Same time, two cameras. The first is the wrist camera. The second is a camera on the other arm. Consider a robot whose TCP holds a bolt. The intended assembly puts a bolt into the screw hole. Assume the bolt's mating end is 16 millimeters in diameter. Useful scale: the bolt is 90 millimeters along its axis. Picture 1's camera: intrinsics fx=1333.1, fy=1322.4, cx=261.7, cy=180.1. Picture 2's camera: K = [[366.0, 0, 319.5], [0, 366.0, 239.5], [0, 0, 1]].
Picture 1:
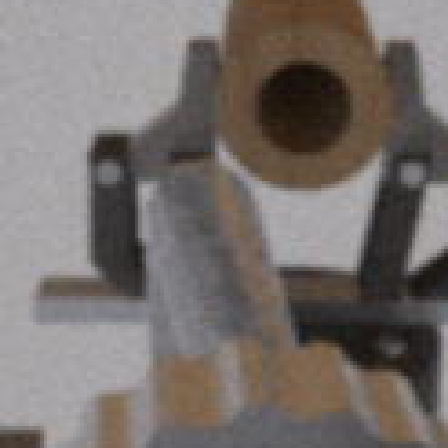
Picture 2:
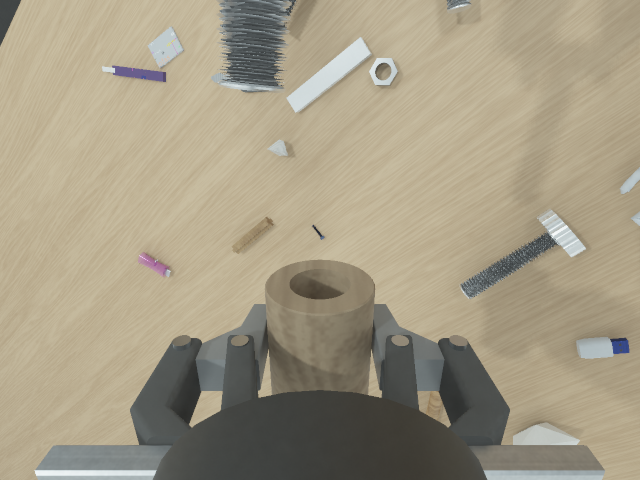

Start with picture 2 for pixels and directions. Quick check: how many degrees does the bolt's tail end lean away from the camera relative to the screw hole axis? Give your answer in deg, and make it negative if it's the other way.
-1
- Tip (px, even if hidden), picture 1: (201,212)
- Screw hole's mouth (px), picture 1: (303,109)
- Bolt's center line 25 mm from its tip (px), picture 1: (212,284)
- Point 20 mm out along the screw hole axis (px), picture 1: (307,143)
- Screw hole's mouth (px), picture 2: (320,283)
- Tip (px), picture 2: (252,89)
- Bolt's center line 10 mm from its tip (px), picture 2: (253,40)
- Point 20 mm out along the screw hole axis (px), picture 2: (320,216)
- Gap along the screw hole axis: 51 mm
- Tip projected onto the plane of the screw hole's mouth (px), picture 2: (265,283)
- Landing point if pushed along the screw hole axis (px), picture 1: (214,111)
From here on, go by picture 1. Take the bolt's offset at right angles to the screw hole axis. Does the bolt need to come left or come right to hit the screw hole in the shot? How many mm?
Right, 16 mm
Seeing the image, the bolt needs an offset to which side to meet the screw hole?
The right
